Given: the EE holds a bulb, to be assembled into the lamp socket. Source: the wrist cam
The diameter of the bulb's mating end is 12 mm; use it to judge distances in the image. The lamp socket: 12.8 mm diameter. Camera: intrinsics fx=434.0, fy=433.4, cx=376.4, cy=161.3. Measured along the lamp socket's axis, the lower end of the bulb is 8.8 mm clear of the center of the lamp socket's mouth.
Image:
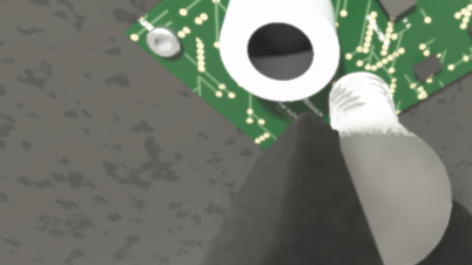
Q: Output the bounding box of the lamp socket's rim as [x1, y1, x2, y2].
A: [246, 21, 314, 81]
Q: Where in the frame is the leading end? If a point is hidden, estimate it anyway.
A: (360, 97)
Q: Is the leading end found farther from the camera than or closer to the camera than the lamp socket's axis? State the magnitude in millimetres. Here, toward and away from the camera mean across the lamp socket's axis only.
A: Farther, 4.8 mm
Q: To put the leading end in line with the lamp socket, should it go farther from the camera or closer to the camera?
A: Closer
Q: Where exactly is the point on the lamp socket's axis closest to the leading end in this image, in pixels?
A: (279, 78)
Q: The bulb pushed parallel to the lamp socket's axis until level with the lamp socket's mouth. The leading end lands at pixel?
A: (356, 72)
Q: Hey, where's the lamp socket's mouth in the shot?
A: (280, 53)
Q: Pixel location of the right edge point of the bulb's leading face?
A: (390, 96)
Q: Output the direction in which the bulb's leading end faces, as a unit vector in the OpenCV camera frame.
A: [-0.12, -0.69, 0.72]
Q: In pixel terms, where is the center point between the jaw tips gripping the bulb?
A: (369, 185)
